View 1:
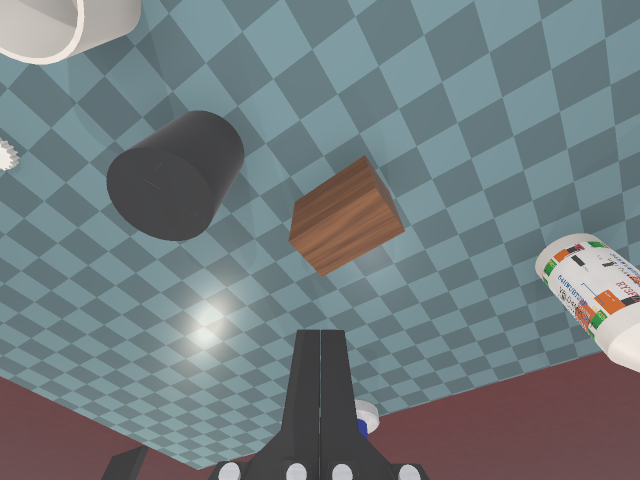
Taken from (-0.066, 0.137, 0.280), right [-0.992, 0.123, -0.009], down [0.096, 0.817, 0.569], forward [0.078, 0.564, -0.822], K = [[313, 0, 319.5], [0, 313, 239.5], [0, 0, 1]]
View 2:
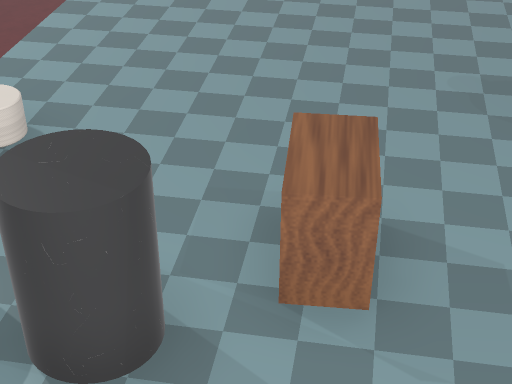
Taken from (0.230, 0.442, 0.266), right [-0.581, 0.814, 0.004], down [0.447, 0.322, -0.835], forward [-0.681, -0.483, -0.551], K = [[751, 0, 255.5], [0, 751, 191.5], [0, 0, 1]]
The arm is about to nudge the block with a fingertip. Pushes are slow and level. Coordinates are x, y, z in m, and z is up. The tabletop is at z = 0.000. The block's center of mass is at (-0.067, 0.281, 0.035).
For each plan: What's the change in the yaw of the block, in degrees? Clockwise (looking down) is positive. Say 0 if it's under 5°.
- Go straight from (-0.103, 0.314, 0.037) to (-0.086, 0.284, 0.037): -24
